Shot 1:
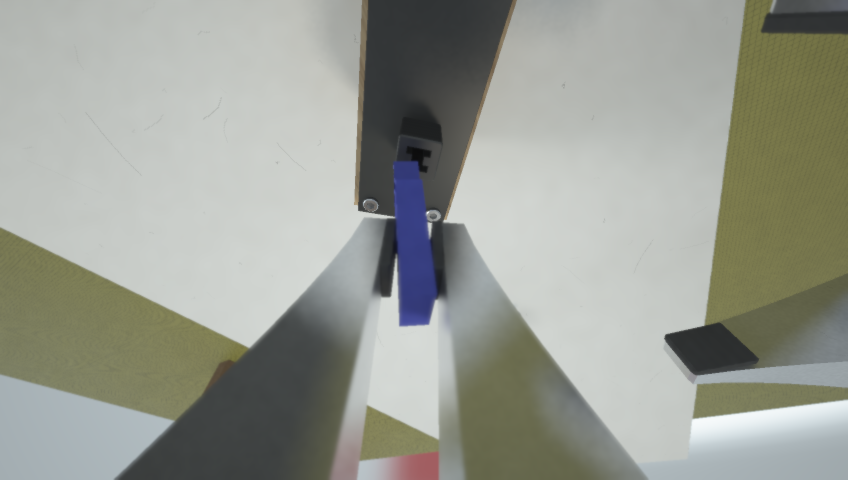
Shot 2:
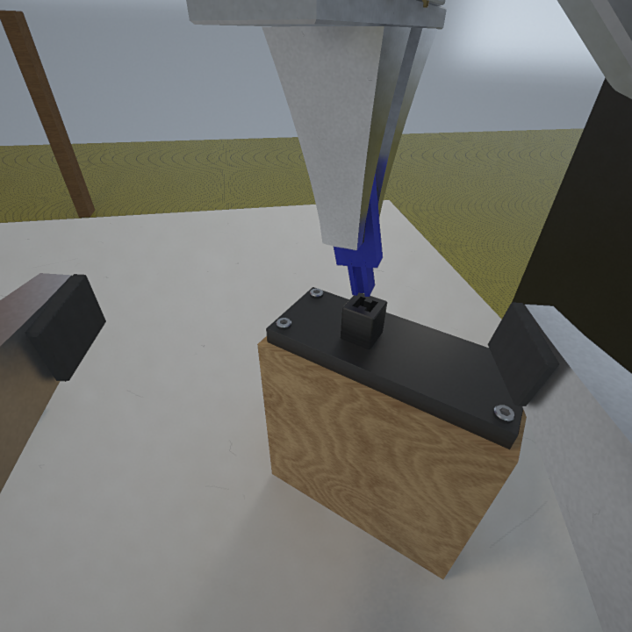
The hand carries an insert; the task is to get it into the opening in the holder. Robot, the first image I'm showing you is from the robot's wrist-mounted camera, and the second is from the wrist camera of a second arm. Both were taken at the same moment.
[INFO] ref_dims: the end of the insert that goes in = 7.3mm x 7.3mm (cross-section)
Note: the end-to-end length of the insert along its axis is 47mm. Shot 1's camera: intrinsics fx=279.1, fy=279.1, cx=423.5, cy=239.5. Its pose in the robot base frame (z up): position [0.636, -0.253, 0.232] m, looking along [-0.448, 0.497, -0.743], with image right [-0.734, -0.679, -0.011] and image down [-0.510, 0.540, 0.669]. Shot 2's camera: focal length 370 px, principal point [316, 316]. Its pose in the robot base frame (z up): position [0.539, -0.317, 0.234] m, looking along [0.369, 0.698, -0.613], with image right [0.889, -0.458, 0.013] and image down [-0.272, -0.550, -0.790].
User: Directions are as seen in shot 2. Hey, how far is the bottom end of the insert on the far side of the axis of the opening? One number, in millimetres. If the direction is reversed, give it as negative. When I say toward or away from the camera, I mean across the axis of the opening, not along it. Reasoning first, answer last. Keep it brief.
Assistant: Shot 2: tip at [363, 290], opening at [365, 304]
Shot 1: tip at [405, 170], opening at [417, 159]
Let g be the gap along the axis, d the offset away from shot 2's camera, and s the offset to the right in shot 2
s ≈ -1.2 mm
In shot 2 it looks 5.2 mm out along the axis: 0.81 g + 0.58 d = 5.2
In shot 1 it looks -3.5 mm across the axis (right is positive): -0.97 d - 0.25 s = -3.5
Solving: g = 3.6 mm, d = 3.9 mm
Final answer: 3.9
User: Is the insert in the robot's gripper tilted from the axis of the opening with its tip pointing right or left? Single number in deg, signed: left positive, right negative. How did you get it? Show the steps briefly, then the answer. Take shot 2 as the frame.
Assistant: Tip at [363, 290]
10 mm back along its center line: [360, 269]
If it were straight, that would be at [366, 268]
The difference has a component of 5.3 px left
At about 2.65 px/mm, that's 5.3 / 2.65 = 2.0 mm
Its rear end leans asin(2.0 / 10) = 12° that way, so its tip points right
Final answer: -12
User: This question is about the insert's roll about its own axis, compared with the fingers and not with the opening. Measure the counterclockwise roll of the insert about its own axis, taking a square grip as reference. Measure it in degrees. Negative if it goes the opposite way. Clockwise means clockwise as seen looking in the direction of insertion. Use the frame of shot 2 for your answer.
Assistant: -1
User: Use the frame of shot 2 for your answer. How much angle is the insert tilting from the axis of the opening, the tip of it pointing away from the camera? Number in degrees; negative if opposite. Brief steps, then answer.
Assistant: If it were straight, the insert would be seen about 57° from end-on
It's seen about 54° from end-on
Its rear end leans 57 - 54 = 3° closer to the camera, so its tip points farther from the camera
Final answer: 3
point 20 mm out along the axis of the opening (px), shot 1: [415, 194]
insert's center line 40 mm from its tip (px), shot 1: [414, 283]
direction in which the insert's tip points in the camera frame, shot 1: [-0.09, -0.79, 0.61]
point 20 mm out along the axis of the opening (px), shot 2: [370, 259]
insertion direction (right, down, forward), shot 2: [-0.01, 0.79, 0.61]
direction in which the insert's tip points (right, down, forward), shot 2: [0.19, 0.75, 0.63]
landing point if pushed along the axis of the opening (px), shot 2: [362, 298]
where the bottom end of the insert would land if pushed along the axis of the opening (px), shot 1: [406, 165]
